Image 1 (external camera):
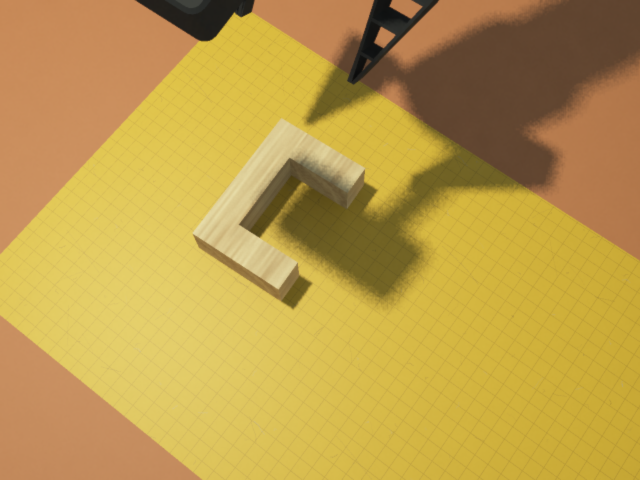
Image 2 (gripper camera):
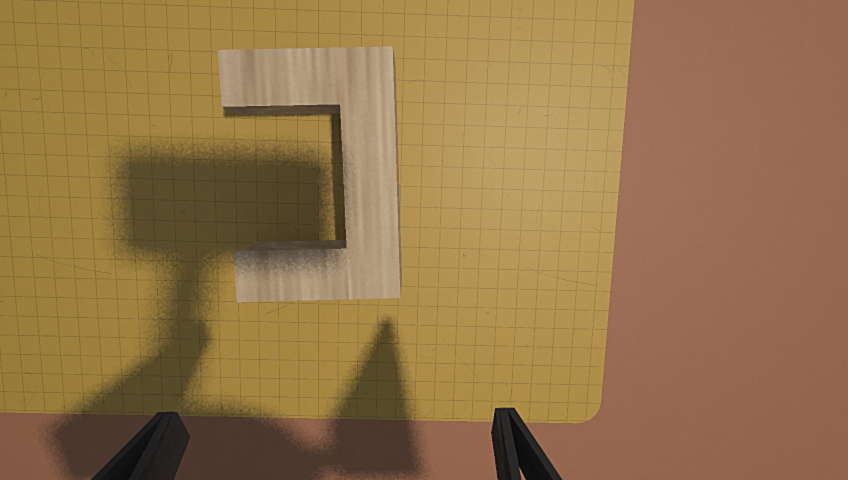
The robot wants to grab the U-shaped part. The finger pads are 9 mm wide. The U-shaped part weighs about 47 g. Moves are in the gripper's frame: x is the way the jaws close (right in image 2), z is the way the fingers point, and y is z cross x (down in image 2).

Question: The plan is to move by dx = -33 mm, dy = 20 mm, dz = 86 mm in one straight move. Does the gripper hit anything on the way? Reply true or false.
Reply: true

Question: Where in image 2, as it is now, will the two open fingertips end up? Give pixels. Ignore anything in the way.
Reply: (197, 245) and (370, 243)

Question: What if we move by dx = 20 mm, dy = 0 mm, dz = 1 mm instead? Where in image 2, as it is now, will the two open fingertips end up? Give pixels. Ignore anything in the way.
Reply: (280, 420) and (585, 416)

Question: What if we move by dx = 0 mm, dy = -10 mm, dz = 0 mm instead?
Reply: (169, 395) and (497, 391)

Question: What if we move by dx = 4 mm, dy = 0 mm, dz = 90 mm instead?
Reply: (291, 194) and (472, 193)

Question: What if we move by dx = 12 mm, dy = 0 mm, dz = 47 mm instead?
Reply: (287, 274) and (512, 273)

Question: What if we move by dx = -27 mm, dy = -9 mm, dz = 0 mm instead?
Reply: (31, 399) and (361, 395)
